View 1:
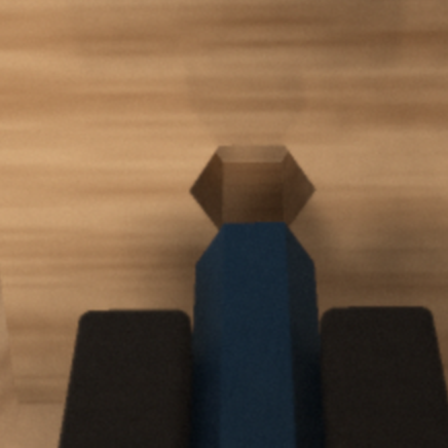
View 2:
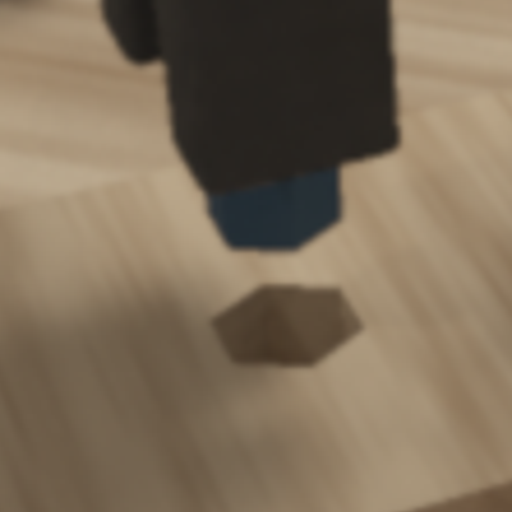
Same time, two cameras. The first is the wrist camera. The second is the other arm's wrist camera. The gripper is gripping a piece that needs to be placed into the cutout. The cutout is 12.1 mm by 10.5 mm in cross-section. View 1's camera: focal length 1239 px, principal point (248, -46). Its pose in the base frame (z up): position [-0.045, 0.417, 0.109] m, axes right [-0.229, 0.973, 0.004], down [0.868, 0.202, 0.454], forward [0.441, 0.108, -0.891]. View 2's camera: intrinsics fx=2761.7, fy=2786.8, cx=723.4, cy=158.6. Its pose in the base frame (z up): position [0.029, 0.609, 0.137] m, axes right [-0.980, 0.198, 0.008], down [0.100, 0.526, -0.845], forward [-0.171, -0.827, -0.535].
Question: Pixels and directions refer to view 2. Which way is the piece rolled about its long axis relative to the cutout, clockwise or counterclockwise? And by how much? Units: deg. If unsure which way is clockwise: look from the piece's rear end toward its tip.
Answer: 0.0°
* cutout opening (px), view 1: (252, 190)
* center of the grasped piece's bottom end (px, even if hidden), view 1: (255, 258)
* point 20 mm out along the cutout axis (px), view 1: (254, 345)
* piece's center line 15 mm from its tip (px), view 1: (256, 388)
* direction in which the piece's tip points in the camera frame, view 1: [0.00, -0.45, 0.89]
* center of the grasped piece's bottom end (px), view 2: (275, 223)
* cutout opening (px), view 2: (287, 324)
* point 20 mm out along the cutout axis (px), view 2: (265, 97)
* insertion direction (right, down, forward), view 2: [-0.01, 0.84, 0.54]
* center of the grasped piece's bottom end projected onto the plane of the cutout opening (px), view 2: (285, 326)
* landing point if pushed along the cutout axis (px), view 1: (254, 192)

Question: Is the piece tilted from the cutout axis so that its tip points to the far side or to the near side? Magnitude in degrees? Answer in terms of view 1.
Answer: 0.0°
